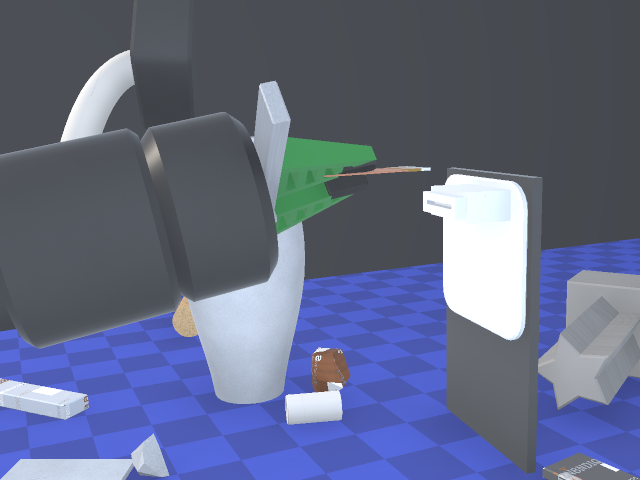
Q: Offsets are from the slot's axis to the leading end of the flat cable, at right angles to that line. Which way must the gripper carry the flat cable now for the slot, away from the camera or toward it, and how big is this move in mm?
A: Toward the camera, 3.6 mm.

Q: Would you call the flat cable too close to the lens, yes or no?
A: No

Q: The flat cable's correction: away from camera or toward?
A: Toward the camera.

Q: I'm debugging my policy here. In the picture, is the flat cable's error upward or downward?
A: Upward

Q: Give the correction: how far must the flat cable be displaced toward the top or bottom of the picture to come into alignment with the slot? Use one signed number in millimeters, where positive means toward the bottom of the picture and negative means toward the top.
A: +15.9 mm

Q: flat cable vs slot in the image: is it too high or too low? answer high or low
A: high

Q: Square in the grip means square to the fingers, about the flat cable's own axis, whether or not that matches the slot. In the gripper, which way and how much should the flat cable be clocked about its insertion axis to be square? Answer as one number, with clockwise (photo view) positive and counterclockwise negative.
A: -31°
